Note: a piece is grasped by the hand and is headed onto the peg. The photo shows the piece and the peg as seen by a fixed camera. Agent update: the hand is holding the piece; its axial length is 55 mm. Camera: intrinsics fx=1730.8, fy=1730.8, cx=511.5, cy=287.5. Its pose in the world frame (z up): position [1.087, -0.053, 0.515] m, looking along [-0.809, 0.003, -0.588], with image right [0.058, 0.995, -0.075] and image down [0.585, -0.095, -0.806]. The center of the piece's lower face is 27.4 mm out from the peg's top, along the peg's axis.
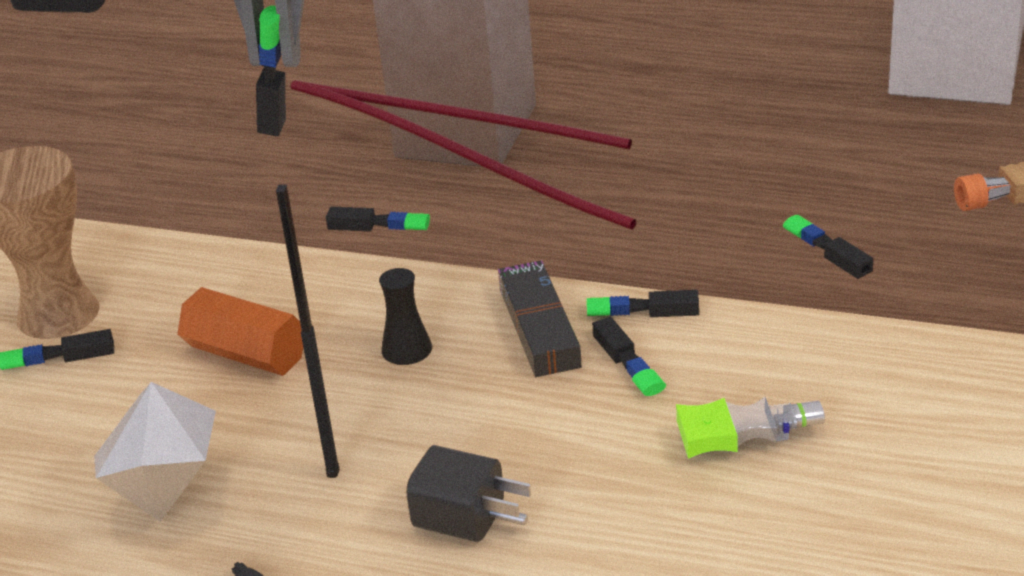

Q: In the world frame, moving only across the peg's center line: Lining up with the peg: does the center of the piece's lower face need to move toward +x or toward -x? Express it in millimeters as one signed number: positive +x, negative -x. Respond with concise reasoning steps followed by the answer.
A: Move to the right ≈ -0.6 mm, along [-0.14, 0.99, 0.00]
Move further from the camera ≈ -1.4 mm, along [-0.99, -0.14, 0.00]
x: -0.6 × -0.14 + -1.4 × -0.99 = 1.5 mm
Final answer: 1.5
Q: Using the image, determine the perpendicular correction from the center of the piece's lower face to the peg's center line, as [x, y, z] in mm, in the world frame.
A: [1.5, -0.4, 0.0]
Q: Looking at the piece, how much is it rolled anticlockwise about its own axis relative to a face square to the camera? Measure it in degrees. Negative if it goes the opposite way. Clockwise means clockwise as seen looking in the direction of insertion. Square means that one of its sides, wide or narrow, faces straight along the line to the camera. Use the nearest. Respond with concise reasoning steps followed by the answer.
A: Across its leading end, its midline runs from [260, 124] to [282, 128]
Square to the camera, that would run from [259, 126] to [282, 126]
So it's rolled about 17° clockwise
Final answer: -17
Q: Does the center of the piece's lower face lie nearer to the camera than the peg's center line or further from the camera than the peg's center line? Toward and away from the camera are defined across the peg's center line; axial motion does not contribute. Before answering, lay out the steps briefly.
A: Leading end at [271, 126], peg at [281, 188]
Gap along the axis ≈ 27.4 mm
Pushed straight on, it lands at [282, 186]
Its miss has a component of 1.9 px further from the camera
Scale that way ≈ 1.33 px/mm
Offset = 1.9 / 1.33 = 1.4 mm
Final answer: Further
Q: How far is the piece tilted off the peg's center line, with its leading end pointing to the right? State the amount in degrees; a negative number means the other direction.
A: -7
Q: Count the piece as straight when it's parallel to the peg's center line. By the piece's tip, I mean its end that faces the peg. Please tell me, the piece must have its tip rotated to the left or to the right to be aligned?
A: To the right.
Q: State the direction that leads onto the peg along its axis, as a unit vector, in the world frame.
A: [0.00, 0.00, -1.00]
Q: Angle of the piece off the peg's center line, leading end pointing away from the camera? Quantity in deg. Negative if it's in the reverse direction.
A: 14
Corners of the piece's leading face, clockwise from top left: [264, 115], [286, 119], [278, 137], [256, 133]
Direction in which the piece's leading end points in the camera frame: [-0.09, 0.67, 0.74]
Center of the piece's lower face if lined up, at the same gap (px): [270, 128]
